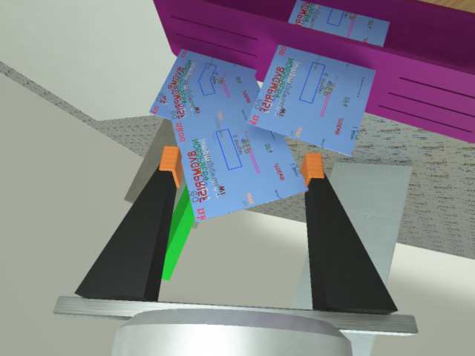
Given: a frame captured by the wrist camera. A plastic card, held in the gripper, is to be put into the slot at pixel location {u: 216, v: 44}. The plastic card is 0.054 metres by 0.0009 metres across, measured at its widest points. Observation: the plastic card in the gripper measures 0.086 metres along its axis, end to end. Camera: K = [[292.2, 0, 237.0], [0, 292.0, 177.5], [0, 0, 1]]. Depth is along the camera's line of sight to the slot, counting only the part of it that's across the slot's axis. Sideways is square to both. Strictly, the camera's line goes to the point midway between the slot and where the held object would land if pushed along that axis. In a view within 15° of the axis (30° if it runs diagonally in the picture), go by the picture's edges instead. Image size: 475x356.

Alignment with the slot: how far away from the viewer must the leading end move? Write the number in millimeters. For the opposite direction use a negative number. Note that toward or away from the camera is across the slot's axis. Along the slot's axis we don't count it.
2
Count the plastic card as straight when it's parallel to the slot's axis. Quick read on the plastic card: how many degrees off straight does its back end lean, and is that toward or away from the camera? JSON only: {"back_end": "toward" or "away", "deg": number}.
{"back_end": "toward", "deg": 29.2}
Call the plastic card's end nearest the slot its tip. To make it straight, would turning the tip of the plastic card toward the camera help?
Yes
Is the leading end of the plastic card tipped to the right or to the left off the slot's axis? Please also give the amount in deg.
left, 28.5 degrees
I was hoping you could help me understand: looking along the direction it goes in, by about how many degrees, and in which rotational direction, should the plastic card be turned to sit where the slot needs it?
1.7° counterclockwise
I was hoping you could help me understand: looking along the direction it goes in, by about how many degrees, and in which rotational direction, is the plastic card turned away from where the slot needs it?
1.7° clockwise
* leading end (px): [208, 80]
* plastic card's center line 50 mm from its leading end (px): [232, 145]
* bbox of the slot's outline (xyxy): [177, 33, 255, 56]
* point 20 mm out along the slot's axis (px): [203, 70]
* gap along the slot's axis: 26 mm
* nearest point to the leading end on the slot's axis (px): [200, 78]
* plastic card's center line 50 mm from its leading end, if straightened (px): [174, 153]
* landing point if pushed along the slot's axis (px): [224, 47]
